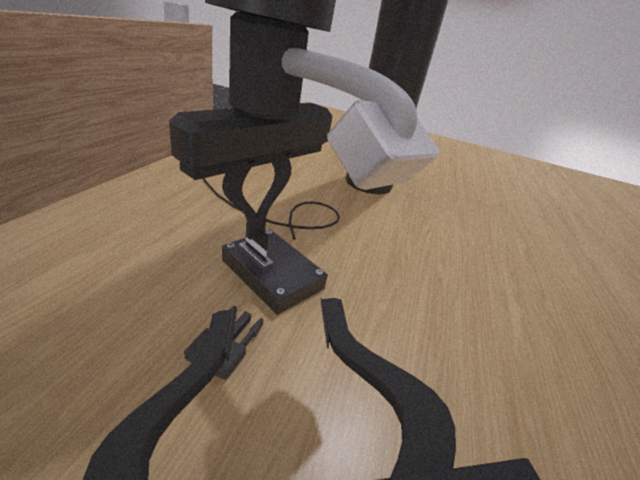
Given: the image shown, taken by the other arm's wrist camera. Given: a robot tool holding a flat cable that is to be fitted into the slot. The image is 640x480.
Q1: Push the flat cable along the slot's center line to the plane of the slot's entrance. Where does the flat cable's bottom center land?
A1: [255, 252]

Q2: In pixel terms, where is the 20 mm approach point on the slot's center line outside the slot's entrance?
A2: [257, 232]

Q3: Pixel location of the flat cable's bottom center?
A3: [255, 252]

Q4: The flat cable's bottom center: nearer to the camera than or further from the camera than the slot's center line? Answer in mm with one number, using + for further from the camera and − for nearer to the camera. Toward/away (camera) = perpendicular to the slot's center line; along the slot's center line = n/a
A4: 0.2

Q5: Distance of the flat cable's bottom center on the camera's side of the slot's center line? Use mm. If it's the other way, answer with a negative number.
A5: -0.2

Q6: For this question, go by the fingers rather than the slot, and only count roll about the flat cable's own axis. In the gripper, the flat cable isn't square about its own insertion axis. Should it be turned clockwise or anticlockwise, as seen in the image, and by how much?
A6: anticlockwise, 4.3°

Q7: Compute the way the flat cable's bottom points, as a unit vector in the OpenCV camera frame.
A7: [-0.17, 0.82, 0.54]

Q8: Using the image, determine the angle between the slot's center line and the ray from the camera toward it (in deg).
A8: 52.9 degrees

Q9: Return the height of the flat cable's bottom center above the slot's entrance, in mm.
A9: 0.1 mm

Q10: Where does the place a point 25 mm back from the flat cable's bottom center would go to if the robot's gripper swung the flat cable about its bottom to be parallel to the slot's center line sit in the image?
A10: [257, 227]

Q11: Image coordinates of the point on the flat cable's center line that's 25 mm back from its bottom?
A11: [257, 227]

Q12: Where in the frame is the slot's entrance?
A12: [256, 252]

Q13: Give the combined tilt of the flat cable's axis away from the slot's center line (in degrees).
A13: 0.0 degrees
